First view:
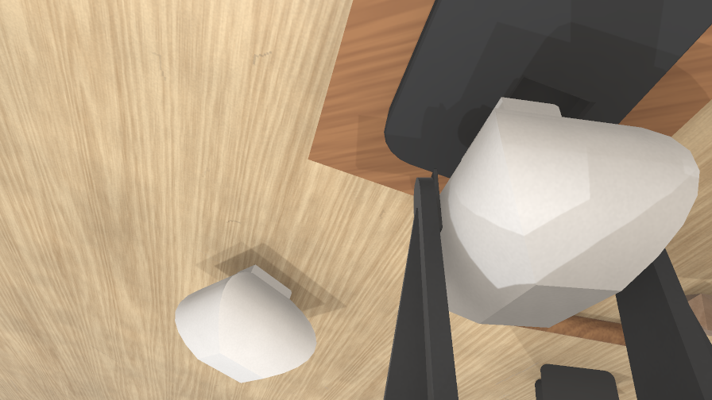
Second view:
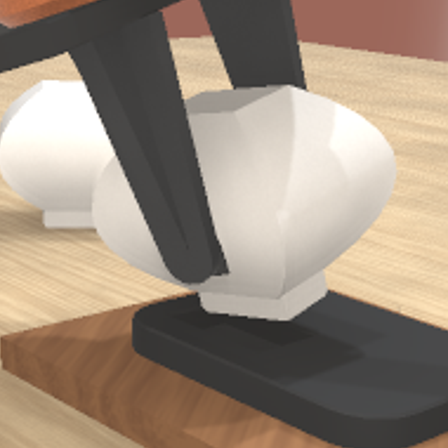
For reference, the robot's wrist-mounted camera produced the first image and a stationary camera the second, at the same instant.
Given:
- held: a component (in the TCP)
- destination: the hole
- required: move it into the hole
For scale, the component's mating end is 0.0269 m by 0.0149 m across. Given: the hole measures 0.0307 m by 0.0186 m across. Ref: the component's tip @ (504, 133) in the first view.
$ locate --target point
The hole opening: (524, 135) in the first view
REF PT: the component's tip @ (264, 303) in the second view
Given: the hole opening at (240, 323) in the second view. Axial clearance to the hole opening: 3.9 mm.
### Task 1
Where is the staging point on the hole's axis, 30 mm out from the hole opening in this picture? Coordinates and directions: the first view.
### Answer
(533, 214)
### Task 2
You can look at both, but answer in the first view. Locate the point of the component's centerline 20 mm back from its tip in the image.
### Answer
(518, 196)
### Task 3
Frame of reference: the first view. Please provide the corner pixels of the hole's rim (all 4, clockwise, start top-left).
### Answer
(523, 78), (590, 103), (524, 182), (468, 162)
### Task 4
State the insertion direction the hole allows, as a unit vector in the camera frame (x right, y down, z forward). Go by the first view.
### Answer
[0.19, -0.71, 0.68]
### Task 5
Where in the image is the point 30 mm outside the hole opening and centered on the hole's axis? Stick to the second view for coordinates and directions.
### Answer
(248, 196)
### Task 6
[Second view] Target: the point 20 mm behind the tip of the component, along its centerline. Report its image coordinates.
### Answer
(246, 223)
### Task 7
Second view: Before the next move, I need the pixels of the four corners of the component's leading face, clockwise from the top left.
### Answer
(206, 311), (244, 287), (325, 295), (287, 321)
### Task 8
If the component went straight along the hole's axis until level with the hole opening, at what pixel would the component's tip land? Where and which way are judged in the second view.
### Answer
(263, 319)
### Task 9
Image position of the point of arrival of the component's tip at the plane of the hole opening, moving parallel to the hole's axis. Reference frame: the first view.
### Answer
(503, 125)
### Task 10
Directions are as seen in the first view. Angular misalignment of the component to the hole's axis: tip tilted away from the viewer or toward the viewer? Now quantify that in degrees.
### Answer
15 degrees toward
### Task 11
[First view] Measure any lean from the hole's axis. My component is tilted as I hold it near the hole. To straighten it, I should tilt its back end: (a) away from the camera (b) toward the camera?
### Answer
b
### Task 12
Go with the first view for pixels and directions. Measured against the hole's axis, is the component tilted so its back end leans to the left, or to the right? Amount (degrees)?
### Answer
6 degrees right
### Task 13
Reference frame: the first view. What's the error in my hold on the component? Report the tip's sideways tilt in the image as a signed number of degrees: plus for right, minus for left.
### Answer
-6°
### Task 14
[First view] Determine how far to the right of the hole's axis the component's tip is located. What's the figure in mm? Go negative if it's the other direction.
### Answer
-5.1
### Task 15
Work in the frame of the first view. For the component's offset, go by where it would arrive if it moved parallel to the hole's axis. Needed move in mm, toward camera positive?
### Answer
-4.4 mm
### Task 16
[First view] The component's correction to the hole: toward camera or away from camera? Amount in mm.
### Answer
Away from camera, 4.4 mm.
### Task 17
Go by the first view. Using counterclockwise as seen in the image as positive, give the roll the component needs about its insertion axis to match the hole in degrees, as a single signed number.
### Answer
-5
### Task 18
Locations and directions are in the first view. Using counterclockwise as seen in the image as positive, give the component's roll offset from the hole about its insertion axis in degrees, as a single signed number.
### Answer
5
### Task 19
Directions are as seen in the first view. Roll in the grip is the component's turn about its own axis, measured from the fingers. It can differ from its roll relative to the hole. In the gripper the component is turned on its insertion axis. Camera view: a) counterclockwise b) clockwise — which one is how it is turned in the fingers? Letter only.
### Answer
b
